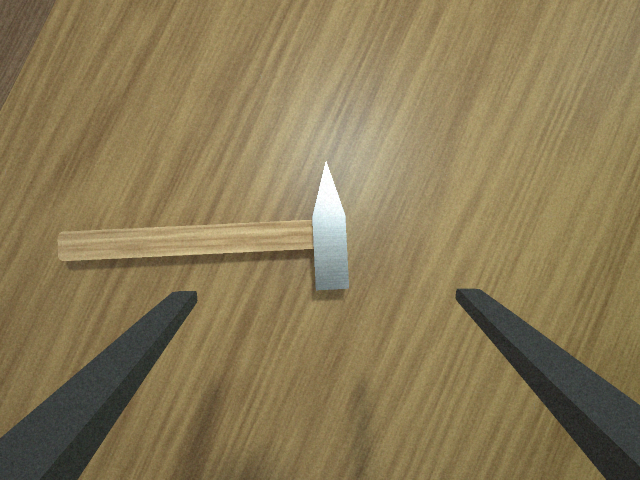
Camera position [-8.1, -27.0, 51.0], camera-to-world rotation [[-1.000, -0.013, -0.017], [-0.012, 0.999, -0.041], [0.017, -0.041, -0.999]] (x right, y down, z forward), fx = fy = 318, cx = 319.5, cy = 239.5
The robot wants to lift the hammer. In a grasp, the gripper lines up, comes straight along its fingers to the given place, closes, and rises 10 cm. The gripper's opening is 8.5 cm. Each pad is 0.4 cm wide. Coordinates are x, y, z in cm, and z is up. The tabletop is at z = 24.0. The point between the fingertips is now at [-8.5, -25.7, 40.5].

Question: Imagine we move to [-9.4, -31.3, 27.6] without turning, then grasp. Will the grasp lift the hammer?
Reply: No
